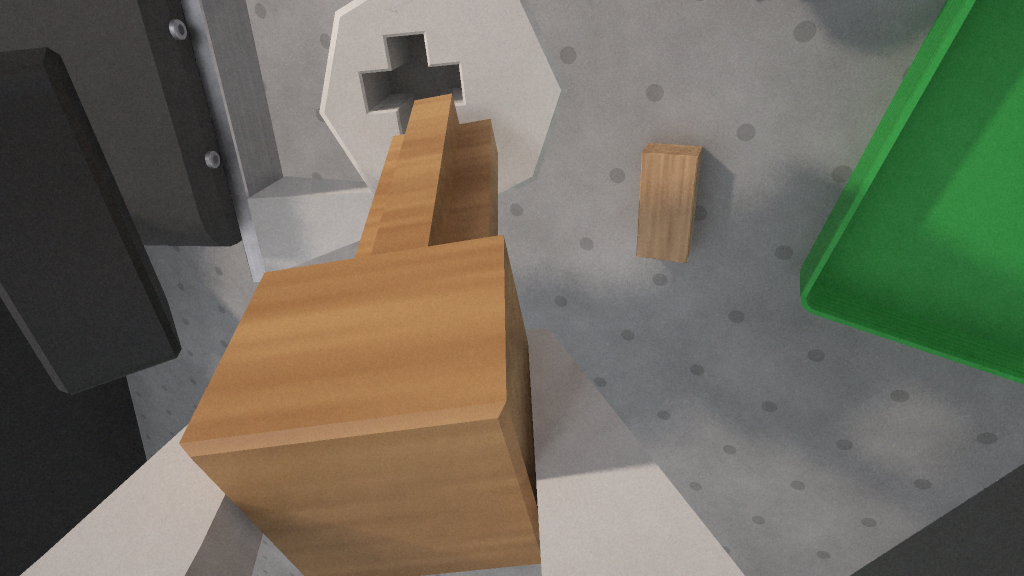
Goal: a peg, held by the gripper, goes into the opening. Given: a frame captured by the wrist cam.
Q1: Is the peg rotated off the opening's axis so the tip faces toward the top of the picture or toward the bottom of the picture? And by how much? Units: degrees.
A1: Up, 14 degrees
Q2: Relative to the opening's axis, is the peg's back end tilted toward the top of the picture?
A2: No
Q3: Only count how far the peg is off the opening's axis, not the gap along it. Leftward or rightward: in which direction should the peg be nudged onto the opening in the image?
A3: Leftward
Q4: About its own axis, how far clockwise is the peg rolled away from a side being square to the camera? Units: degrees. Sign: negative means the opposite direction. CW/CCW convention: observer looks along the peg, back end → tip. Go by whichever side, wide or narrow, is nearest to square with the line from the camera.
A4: -22
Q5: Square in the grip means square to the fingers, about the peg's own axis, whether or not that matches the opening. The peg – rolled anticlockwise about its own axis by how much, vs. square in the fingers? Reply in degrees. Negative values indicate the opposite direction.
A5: 6
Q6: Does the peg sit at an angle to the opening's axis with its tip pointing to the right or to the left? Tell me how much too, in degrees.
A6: 0 degrees
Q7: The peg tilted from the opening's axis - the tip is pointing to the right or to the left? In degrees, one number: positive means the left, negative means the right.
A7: 0
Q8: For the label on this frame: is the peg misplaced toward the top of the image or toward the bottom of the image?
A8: Bottom
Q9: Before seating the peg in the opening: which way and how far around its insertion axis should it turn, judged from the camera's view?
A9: clockwise 5°
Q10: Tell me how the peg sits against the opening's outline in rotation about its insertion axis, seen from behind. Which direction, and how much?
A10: Counterclockwise, 5 degrees
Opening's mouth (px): (412, 88)
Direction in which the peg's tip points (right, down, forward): [-0.02, -0.65, 0.76]
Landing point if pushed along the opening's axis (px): (449, 135)
